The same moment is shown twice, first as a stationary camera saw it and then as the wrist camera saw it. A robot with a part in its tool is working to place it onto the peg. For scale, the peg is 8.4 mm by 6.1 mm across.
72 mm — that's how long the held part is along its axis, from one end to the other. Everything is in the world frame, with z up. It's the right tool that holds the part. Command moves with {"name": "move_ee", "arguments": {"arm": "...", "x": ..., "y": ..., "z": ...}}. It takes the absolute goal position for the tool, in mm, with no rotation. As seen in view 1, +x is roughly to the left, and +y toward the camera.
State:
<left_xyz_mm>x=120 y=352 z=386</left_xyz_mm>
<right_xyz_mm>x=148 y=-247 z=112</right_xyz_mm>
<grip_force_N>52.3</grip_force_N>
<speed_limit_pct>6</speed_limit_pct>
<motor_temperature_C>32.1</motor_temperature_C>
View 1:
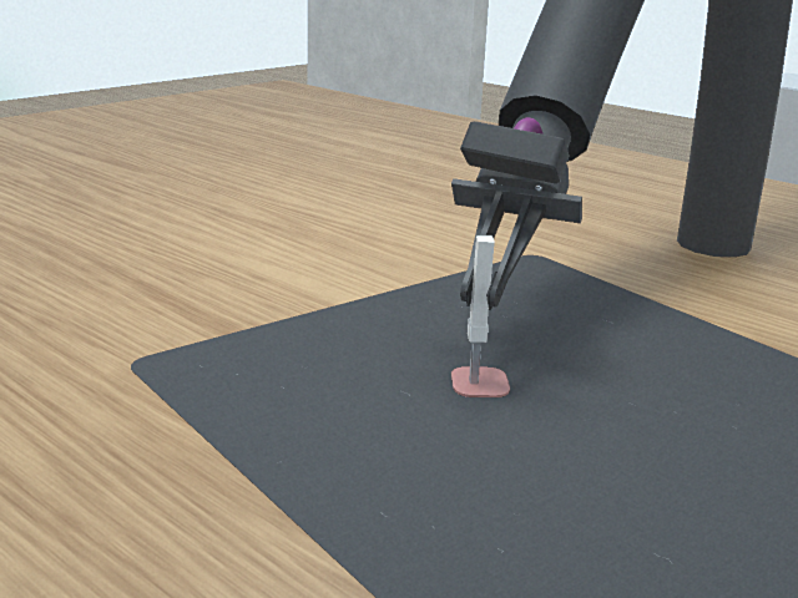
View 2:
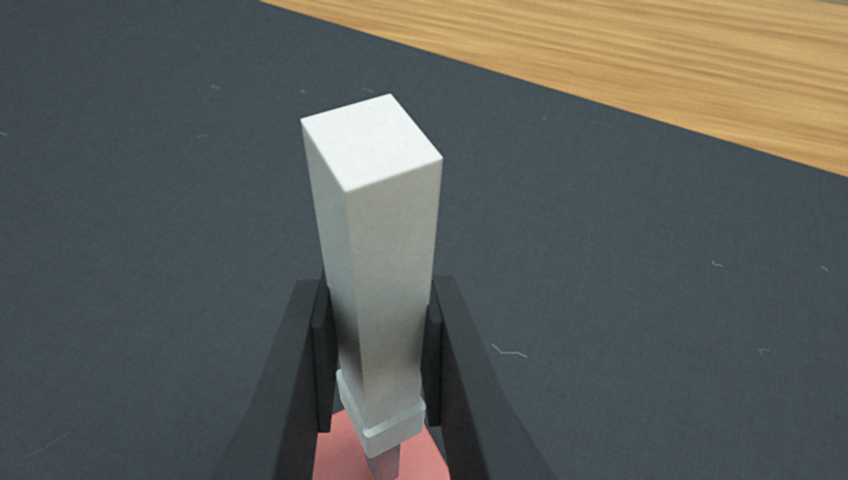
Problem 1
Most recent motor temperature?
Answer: 32.1 C
